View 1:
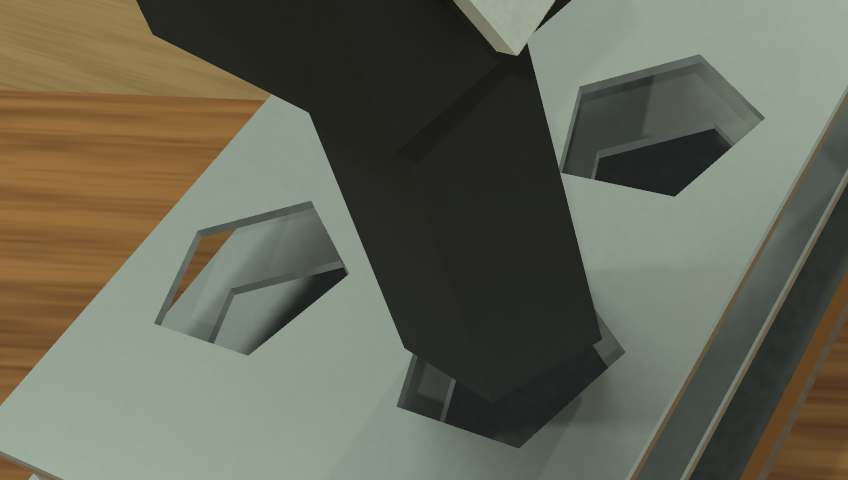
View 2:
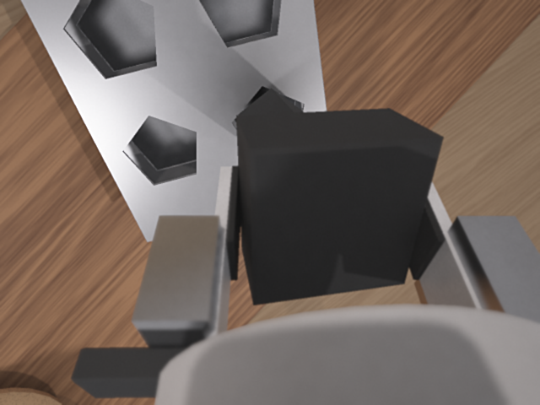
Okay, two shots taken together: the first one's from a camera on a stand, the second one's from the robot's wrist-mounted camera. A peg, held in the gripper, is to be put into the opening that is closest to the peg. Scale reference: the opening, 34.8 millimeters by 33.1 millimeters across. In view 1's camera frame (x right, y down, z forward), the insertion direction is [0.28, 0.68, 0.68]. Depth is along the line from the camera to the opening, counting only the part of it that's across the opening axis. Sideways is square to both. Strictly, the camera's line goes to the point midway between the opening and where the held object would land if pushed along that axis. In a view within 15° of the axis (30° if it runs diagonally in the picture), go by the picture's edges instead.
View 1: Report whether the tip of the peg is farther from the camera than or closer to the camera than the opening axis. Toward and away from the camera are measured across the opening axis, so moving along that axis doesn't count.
Farther

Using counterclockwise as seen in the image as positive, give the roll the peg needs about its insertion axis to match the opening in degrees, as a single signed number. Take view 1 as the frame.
13

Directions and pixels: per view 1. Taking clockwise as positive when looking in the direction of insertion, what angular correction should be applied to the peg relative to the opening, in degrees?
-13°

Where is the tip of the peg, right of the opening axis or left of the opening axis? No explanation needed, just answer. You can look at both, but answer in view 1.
Right

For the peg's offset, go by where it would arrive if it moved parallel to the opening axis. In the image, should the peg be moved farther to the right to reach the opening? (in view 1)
No

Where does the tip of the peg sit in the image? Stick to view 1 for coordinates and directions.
[504, 318]

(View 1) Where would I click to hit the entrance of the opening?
[505, 350]

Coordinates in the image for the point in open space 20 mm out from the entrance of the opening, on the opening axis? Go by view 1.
[470, 261]

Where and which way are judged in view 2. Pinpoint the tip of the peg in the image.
[271, 123]

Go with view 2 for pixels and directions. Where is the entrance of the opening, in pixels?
[270, 124]

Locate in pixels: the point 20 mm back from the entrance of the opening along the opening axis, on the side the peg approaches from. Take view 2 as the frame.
[278, 140]

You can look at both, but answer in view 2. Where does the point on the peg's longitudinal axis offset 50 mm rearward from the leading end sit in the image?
[300, 168]

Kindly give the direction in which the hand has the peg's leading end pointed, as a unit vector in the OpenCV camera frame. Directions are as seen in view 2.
[-0.19, -0.49, 0.85]

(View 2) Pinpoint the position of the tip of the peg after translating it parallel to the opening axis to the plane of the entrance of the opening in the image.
[269, 120]

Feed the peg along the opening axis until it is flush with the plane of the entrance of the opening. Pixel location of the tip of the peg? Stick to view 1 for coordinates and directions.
[512, 339]
